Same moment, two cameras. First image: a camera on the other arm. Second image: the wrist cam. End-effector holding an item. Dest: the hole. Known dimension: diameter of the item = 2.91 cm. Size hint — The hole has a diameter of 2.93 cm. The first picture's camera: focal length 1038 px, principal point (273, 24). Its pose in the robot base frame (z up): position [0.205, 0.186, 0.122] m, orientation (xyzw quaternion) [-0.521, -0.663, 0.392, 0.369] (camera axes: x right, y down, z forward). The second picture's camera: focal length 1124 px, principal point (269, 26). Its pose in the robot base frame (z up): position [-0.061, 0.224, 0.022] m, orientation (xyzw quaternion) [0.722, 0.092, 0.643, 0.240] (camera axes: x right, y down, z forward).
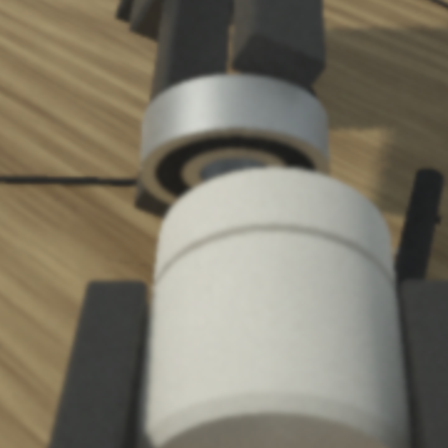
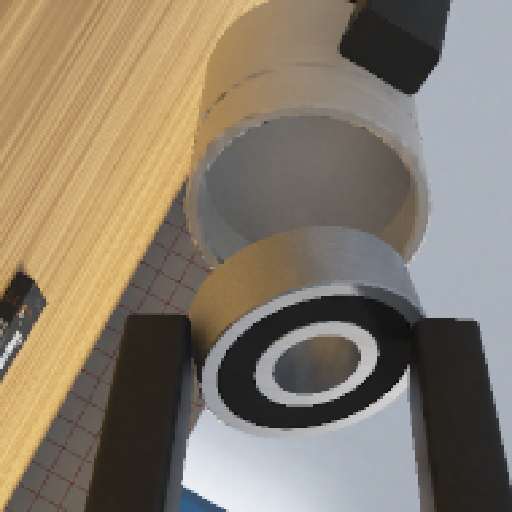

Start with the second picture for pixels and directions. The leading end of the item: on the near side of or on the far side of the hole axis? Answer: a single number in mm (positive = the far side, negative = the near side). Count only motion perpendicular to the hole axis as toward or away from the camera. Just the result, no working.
+6.4

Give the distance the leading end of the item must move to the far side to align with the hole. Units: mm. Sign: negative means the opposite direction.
-6.4

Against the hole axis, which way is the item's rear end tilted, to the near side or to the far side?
far side

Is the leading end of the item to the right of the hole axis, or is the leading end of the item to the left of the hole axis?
left

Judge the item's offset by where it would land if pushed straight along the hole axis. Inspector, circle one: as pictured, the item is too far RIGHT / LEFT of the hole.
Left

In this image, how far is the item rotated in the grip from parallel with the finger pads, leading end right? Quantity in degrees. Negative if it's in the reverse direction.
-13.5
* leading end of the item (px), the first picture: (235, 174)
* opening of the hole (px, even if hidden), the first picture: (274, 246)
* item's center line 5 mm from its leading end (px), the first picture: (235, 145)
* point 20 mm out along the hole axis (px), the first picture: (275, 148)
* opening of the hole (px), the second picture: (308, 211)
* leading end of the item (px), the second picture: (300, 308)
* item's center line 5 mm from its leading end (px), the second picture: (309, 339)
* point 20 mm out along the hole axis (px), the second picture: (308, 310)
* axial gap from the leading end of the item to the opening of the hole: 12.1 mm
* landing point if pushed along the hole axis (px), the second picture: (300, 249)
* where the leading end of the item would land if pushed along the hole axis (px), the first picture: (232, 236)
